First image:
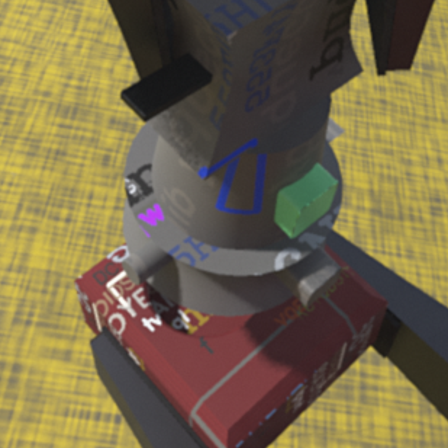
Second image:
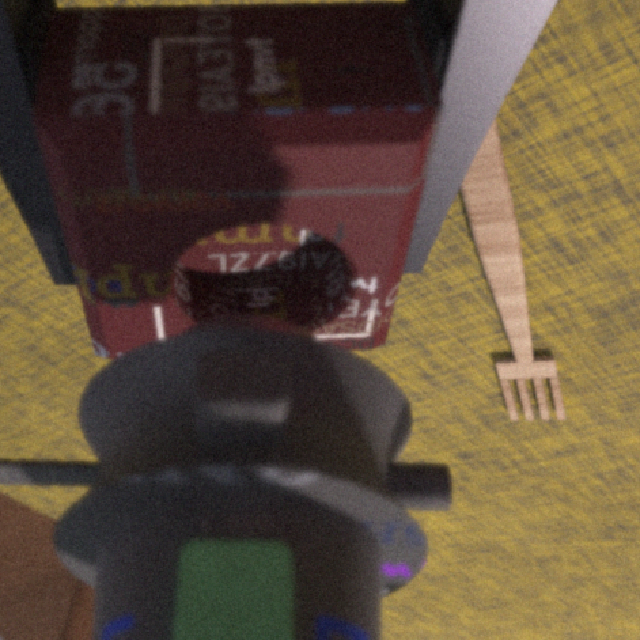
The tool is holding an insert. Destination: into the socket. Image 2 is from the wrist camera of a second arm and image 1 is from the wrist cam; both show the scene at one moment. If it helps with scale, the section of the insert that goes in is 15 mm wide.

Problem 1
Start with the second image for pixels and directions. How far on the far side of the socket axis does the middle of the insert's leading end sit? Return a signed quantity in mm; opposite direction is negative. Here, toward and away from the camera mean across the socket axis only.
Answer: -1.4
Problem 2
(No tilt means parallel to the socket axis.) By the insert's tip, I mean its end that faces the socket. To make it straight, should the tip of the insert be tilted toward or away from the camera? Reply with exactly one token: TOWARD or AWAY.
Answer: TOWARD
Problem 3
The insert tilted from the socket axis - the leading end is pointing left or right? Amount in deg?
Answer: Right, 4.2°
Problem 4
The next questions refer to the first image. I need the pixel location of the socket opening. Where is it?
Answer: [206, 277]
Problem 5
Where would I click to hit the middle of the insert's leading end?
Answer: [221, 243]
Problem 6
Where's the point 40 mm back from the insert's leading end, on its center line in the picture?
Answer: [261, 44]
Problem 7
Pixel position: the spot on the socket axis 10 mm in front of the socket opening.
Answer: [205, 242]
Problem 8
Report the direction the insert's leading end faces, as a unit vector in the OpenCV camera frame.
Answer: [-0.16, 0.65, 0.74]
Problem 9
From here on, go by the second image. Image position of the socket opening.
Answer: [261, 289]
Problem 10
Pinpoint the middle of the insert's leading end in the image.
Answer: [247, 367]
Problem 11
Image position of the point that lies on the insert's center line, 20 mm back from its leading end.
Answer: [238, 606]
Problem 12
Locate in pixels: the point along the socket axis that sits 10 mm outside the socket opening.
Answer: [268, 381]
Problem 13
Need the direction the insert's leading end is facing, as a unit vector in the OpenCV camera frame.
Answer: [0.02, -0.74, 0.67]
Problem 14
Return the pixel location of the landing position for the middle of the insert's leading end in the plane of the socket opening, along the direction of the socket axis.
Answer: [242, 281]
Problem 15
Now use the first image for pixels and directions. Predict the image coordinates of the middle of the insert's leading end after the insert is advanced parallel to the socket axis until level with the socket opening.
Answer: [221, 275]
